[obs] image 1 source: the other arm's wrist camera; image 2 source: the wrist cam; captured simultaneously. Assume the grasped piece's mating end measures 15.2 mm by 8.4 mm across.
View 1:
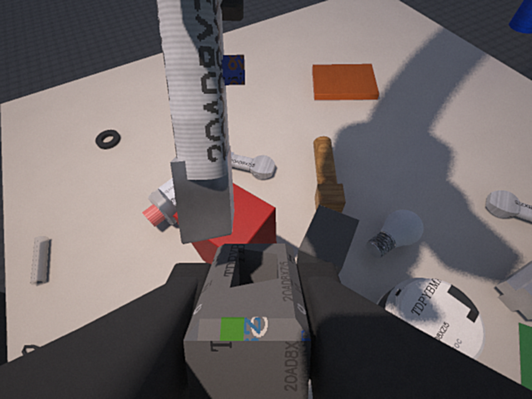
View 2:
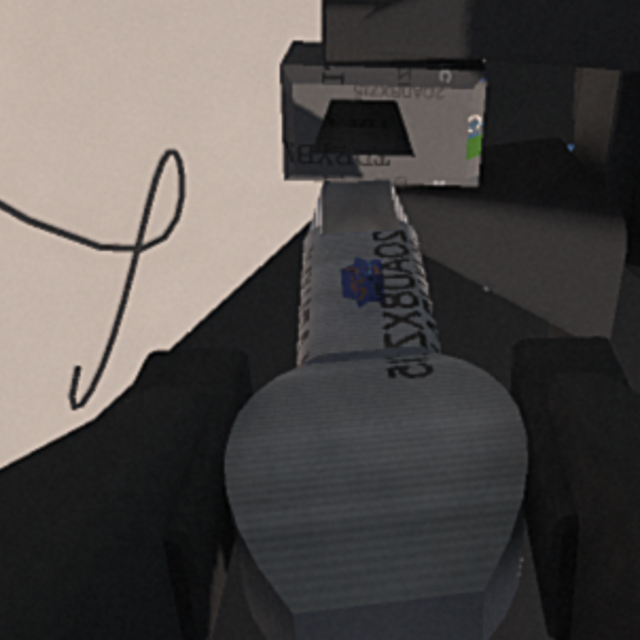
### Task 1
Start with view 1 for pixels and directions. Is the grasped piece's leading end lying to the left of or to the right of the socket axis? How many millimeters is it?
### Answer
Left, 8.5 mm
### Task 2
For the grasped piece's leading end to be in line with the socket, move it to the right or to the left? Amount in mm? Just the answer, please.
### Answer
Right, 8.5 mm
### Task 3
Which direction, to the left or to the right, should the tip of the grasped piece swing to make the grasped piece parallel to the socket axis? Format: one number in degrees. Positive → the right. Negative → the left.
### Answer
-1
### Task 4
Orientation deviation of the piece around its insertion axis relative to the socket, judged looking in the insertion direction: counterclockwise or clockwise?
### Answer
counterclockwise
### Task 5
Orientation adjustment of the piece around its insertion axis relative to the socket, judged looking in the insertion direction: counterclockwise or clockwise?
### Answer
clockwise
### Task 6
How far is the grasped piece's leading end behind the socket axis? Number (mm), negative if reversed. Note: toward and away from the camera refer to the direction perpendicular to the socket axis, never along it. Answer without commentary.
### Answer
1.4
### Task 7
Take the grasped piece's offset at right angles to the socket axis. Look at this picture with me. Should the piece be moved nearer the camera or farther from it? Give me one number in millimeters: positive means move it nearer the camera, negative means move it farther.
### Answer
+1.4 mm
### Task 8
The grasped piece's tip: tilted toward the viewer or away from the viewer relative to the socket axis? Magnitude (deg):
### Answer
Away, 5 degrees
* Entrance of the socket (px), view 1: x=256, y=265
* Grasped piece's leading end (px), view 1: x=211, y=224
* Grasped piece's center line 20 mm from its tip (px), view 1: x=202, y=119
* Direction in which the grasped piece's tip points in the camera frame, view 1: [0.01, 0.93, 0.37]
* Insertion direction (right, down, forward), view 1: [0.01, 0.96, 0.29]
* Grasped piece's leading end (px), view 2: x=357, y=206
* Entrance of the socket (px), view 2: x=363, y=127
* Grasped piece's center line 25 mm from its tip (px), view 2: x=366, y=312
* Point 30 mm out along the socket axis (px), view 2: x=350, y=226
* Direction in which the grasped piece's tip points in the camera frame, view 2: [-0.11, -0.41, 0.91]
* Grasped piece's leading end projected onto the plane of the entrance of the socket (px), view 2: x=361, y=180
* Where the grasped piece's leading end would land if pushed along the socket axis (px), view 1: x=214, y=264
